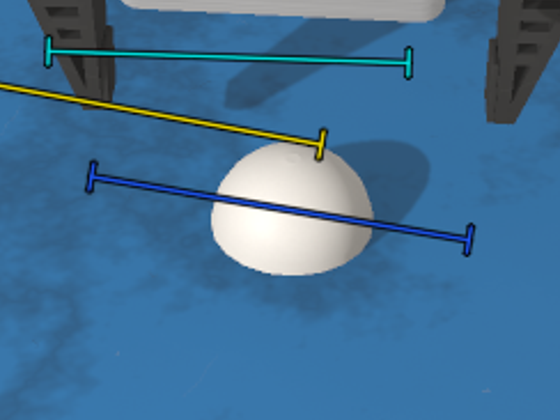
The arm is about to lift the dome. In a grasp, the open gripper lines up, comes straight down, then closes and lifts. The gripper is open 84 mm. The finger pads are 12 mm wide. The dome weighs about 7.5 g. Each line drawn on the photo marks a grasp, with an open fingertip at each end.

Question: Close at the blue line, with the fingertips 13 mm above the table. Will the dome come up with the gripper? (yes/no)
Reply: no
